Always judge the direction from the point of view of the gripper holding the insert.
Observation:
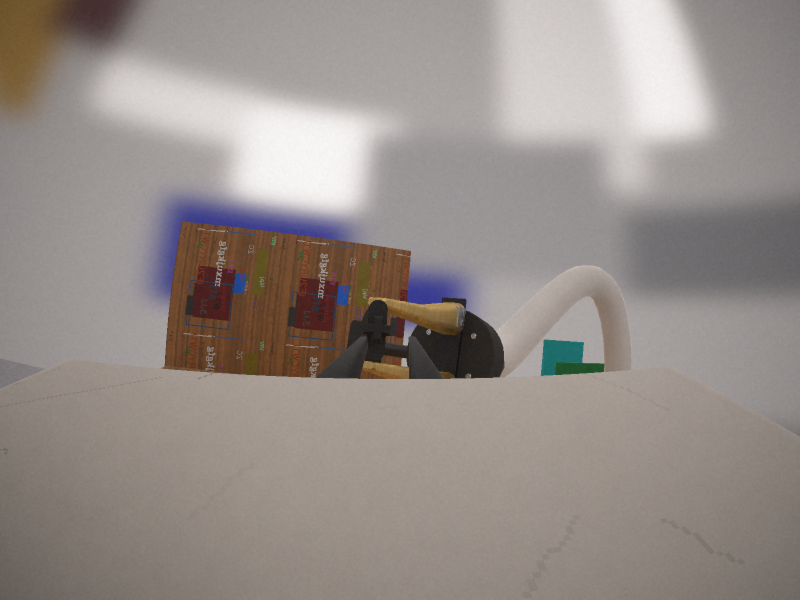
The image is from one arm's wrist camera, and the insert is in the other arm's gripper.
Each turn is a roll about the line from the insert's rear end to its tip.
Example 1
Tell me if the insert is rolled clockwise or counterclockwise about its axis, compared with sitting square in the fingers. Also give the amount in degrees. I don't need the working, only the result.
clockwise, 4 degrees
